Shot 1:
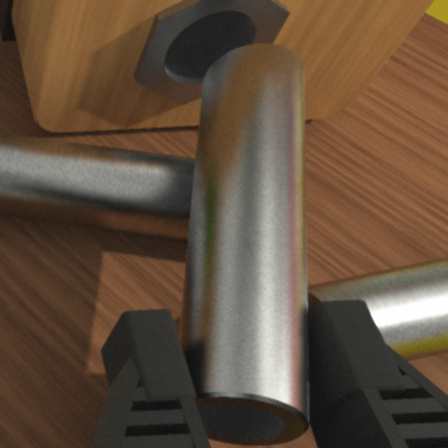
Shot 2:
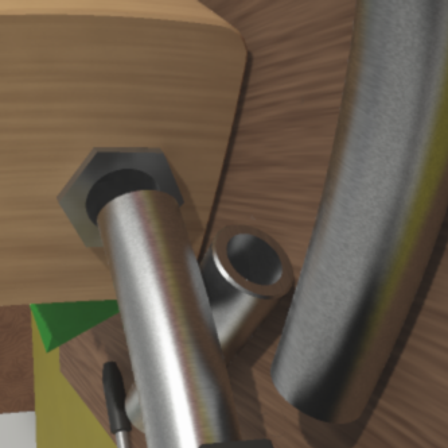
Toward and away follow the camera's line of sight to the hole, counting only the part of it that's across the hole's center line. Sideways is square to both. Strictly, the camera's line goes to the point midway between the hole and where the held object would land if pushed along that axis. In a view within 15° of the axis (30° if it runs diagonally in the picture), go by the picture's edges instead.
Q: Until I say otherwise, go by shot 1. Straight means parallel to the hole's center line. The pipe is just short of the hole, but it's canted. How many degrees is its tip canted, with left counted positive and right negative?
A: -15°
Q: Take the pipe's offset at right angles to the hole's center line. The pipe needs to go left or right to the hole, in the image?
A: Left
